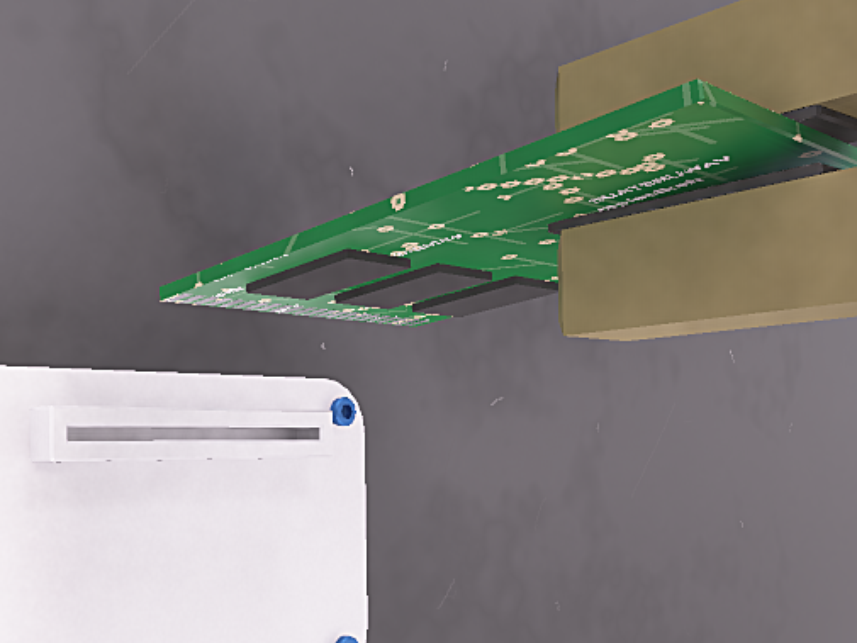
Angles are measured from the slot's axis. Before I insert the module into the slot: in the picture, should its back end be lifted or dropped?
Dropped
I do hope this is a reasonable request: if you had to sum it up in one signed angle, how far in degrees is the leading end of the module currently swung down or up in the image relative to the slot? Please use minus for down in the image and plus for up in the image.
-5°
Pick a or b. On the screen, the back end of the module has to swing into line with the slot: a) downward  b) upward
a
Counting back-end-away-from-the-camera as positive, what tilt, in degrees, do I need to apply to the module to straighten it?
-4 degrees
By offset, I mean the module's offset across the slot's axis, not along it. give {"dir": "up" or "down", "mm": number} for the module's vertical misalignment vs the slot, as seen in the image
{"dir": "up", "mm": 15}
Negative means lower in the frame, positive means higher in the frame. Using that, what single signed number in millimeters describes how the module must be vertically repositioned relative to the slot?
-15 mm
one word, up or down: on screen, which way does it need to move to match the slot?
down
